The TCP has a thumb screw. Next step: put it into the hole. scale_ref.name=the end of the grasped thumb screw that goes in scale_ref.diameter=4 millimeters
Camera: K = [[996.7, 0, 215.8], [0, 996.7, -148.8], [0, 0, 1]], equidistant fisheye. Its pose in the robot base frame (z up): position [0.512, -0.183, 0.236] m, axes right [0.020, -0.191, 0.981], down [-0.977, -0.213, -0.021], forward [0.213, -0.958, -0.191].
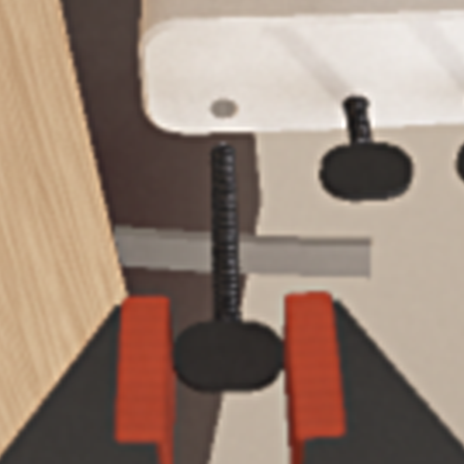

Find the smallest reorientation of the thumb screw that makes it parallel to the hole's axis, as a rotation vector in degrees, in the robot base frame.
[0, 0, 0]

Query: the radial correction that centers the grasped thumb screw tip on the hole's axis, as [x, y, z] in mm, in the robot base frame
[-0.6, -0.6, 0.2]

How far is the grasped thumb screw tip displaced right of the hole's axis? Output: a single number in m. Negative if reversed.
0.000

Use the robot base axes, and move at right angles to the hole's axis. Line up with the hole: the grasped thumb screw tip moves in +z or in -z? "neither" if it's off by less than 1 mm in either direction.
neither

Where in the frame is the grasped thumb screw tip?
(222, 150)

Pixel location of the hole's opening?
(223, 109)

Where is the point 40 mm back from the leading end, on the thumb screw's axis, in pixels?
(228, 375)

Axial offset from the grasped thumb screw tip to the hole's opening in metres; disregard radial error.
0.010 m

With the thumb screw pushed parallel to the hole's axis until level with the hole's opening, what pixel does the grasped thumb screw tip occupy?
(221, 106)

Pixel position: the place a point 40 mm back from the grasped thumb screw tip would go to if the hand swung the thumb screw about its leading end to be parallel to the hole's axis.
(228, 375)
